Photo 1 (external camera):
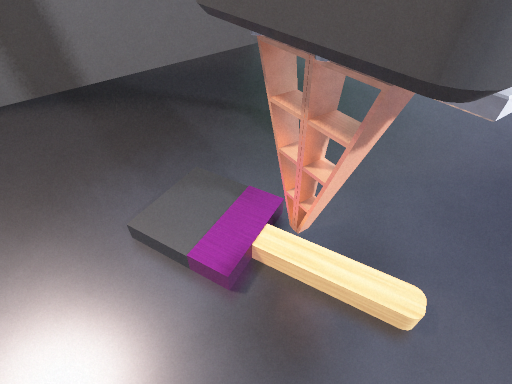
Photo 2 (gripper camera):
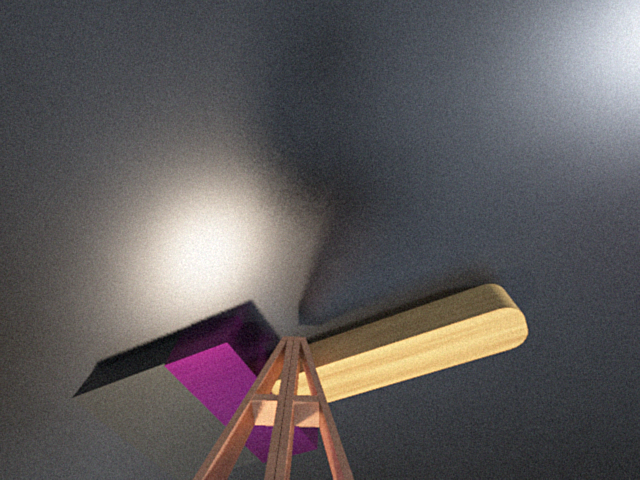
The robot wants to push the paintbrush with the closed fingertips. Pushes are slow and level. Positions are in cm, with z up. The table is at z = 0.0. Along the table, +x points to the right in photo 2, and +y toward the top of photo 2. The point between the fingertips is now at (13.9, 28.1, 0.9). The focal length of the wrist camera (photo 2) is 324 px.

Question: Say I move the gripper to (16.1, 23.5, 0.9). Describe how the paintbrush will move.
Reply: It slides, and turns clockwise by about 35° (seen from above).
